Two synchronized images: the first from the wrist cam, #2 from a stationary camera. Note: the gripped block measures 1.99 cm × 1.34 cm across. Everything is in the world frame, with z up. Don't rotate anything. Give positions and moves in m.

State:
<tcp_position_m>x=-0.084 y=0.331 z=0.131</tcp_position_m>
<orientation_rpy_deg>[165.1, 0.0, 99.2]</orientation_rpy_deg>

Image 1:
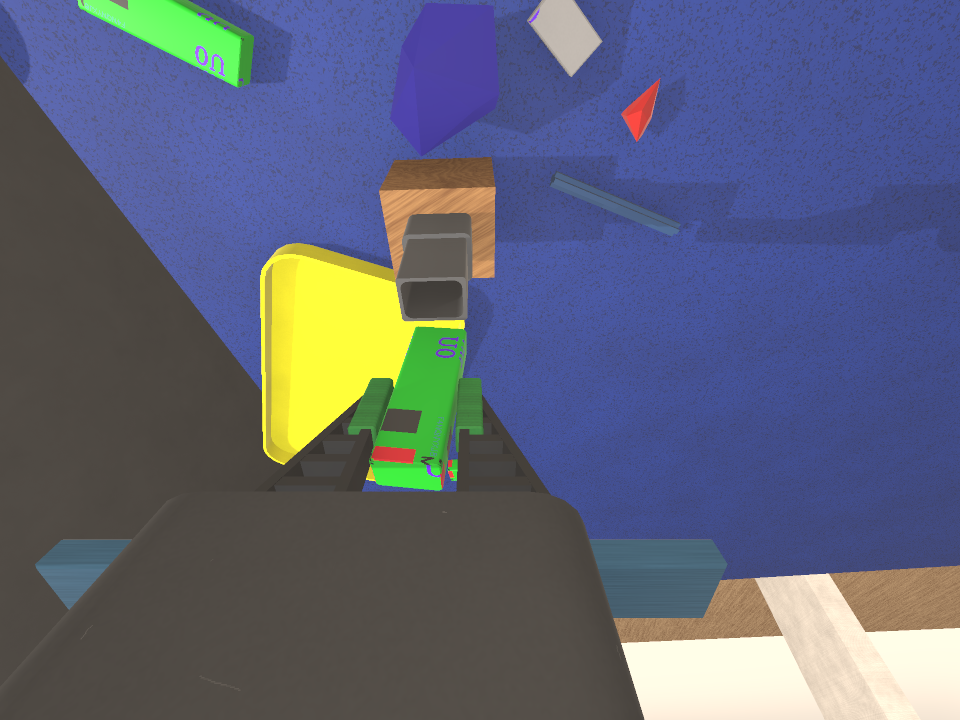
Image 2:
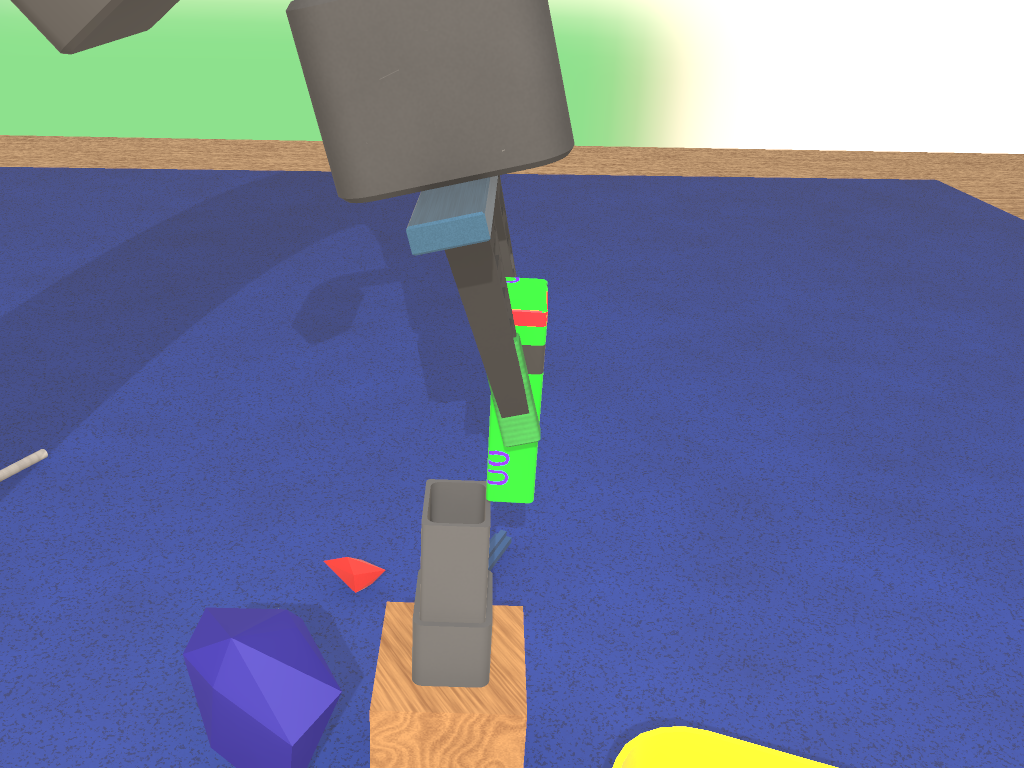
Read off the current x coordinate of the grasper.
-0.084
